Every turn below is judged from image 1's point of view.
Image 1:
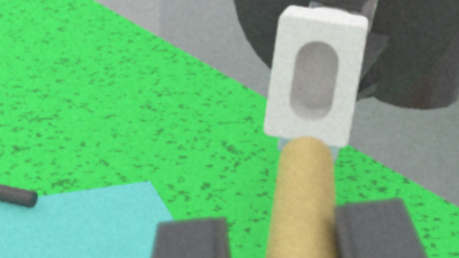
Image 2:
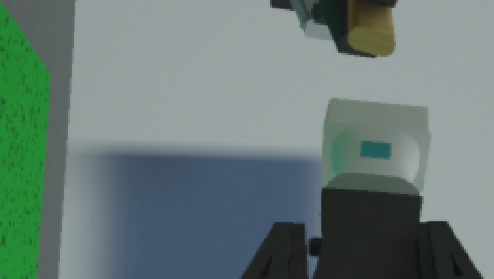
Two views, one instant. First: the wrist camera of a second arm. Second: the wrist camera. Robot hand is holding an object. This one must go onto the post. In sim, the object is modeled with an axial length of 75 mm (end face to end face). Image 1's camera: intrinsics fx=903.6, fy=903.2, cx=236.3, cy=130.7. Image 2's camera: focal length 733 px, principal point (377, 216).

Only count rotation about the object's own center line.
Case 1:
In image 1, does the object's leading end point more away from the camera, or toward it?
toward
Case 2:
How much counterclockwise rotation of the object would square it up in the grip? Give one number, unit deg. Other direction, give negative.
-4.6
